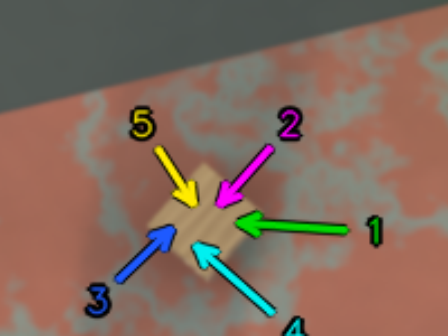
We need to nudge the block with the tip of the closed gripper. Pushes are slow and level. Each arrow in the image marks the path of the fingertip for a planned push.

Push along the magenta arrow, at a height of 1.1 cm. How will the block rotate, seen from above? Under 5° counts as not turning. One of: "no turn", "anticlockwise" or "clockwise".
no turn
